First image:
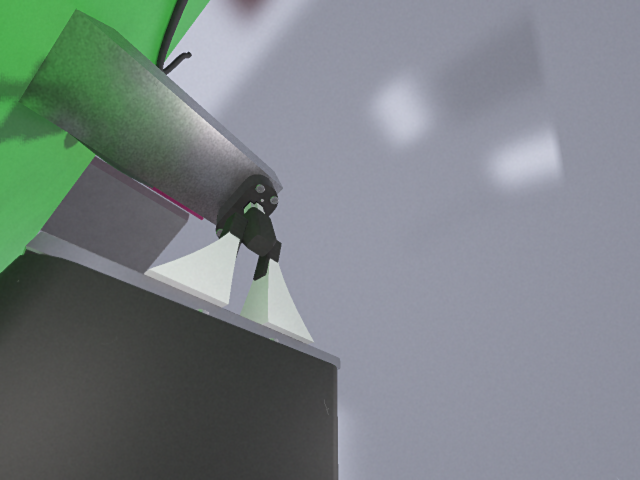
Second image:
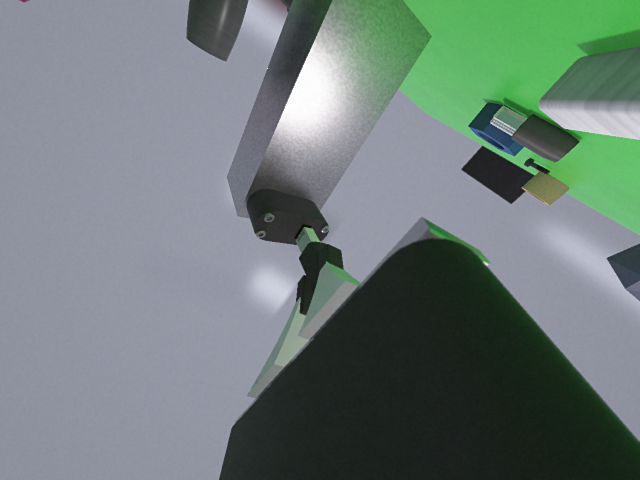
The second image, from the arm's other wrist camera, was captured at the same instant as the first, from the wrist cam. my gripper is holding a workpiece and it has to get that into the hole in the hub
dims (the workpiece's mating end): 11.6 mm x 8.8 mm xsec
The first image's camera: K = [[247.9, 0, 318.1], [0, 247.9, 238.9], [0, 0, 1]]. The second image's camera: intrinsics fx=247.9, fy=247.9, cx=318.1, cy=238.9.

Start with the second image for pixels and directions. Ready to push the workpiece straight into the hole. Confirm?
Yes. It's lined up and straight, so push it straight in.
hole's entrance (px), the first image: (253, 209)
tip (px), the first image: (254, 210)
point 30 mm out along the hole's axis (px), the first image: (257, 230)
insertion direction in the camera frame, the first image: [-0.29, -0.49, 0.82]
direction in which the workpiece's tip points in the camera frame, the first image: [-0.28, -0.49, 0.82]
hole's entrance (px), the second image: (302, 232)
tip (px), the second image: (303, 234)
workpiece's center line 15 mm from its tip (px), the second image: (312, 251)
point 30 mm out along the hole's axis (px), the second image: (320, 268)
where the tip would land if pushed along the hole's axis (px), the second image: (302, 232)
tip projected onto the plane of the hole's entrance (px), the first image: (254, 209)
